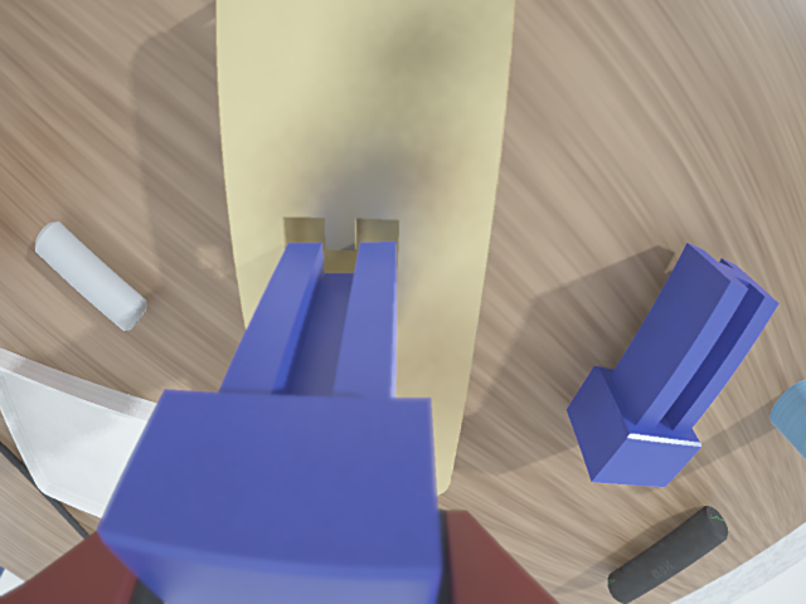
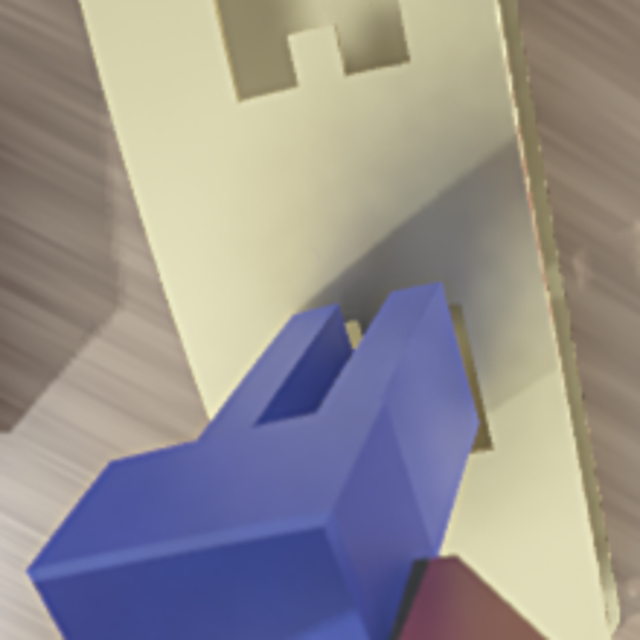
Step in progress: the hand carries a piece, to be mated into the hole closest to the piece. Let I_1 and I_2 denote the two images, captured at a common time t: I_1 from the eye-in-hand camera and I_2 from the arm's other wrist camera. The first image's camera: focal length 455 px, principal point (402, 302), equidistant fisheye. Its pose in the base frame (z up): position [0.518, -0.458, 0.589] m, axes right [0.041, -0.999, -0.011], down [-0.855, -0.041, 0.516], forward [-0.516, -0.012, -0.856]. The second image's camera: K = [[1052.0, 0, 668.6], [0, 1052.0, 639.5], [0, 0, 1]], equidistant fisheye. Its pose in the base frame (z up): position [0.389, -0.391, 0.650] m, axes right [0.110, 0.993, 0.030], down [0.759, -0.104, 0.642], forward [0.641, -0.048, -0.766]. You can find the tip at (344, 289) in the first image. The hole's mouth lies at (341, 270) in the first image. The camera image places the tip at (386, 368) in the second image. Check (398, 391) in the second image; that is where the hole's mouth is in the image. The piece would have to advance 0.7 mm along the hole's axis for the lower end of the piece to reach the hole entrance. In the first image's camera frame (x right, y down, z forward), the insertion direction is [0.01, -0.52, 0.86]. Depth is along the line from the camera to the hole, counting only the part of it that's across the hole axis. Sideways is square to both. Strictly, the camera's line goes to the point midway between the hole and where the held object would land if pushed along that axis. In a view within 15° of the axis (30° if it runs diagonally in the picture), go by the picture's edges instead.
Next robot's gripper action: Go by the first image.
Twist the piece 2° clockwise, as seen from its tail end. Shift the piece 2.1 mm left and 4.7 mm to the near side. Then slide it straight in.

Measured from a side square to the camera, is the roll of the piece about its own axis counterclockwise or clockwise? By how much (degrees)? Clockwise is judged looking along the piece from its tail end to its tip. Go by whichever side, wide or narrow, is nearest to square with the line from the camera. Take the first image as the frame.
counterclockwise, 14°
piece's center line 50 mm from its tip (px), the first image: (315, 436)
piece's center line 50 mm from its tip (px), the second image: (308, 521)
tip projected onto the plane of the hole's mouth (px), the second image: (386, 366)
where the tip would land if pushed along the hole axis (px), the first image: (344, 287)

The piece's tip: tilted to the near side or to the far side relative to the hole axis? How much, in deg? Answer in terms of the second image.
far side, 1°
